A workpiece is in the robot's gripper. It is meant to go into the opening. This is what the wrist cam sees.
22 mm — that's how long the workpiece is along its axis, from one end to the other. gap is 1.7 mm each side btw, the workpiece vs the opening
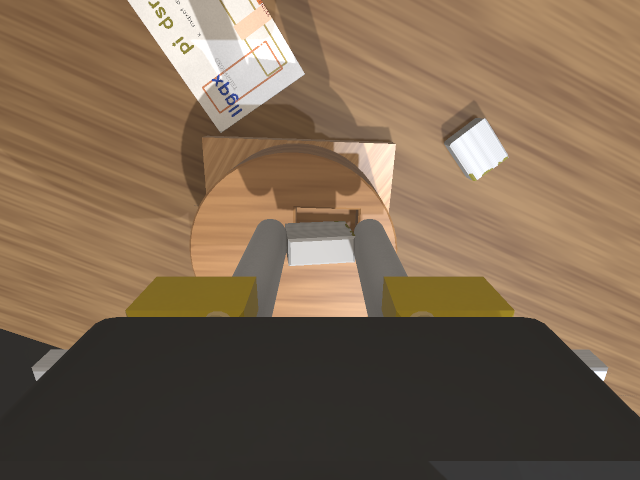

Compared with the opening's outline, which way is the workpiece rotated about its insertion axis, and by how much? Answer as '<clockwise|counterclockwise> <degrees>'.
counterclockwise 2

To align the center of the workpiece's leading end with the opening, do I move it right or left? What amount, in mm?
5.1 mm right
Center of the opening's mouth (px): [326, 224]
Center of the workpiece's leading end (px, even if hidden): [314, 233]
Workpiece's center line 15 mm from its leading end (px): [319, 245]
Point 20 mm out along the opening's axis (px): [327, 239]
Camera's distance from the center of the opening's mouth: 16.6 cm
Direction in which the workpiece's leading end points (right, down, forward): [-0.14, -0.33, 0.93]
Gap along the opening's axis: 12.5 mm
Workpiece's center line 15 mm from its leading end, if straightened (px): [314, 246]
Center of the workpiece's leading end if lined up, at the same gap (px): [327, 233]
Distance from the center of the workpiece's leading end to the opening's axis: 5.1 mm
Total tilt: 8°
